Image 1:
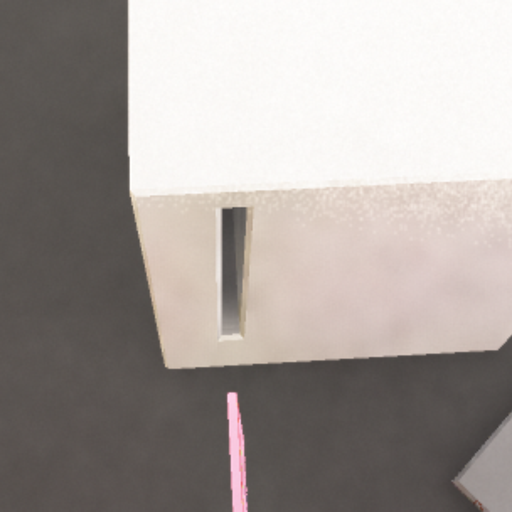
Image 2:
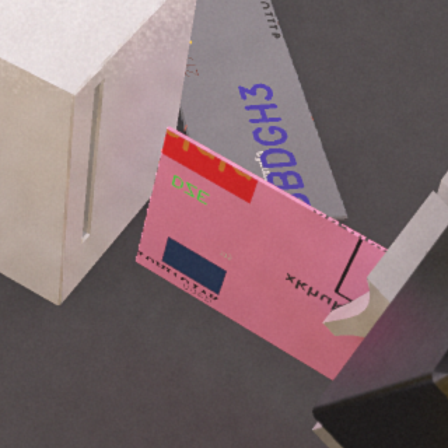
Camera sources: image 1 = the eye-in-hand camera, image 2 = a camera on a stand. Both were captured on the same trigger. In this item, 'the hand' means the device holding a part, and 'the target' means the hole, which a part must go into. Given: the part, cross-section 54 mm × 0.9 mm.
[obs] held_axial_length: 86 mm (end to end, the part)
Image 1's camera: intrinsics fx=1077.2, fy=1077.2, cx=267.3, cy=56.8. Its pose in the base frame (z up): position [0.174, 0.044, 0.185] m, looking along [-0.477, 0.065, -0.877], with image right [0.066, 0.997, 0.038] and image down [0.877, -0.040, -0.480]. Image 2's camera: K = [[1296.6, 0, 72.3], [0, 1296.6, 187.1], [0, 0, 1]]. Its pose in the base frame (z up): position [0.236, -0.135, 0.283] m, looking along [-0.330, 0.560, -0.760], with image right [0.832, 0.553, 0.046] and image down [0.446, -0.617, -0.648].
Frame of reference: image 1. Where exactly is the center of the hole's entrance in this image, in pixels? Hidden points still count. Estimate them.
[232, 285]
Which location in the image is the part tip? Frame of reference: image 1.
[237, 419]
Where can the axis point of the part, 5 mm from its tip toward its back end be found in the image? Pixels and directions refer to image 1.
[239, 463]
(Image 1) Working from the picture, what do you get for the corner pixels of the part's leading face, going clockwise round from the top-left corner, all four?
[227, 394], [236, 393], [243, 437], [237, 438]
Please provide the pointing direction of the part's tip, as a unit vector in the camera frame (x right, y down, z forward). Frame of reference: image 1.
[-0.07, -0.91, 0.41]
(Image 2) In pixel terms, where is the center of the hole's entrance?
[92, 166]
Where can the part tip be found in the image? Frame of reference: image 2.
[150, 198]
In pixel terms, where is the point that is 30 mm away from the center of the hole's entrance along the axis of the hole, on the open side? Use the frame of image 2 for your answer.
[198, 222]
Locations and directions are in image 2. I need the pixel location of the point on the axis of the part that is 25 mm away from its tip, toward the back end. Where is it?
[241, 251]
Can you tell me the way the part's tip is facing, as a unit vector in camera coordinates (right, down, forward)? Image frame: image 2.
[-0.83, -0.49, 0.27]
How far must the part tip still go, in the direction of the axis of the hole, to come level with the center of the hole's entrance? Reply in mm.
16.9 mm
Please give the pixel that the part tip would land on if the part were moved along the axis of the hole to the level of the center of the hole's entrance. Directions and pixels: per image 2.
[91, 166]
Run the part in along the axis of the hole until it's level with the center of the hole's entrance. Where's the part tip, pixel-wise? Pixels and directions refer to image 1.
[230, 285]
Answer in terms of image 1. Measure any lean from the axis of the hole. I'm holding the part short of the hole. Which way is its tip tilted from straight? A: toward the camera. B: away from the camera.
A
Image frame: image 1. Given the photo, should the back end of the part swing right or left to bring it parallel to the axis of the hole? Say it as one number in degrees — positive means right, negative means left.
0
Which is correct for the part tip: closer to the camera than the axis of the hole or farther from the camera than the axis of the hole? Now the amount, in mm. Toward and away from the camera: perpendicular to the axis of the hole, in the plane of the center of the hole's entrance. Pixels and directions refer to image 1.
0.2 mm closer
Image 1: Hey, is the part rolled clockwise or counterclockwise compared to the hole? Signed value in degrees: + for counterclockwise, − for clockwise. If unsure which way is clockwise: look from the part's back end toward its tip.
2
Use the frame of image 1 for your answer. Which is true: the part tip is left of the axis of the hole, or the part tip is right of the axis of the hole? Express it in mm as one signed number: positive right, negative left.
-0.3
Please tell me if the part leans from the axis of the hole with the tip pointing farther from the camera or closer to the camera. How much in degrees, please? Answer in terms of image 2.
4° closer
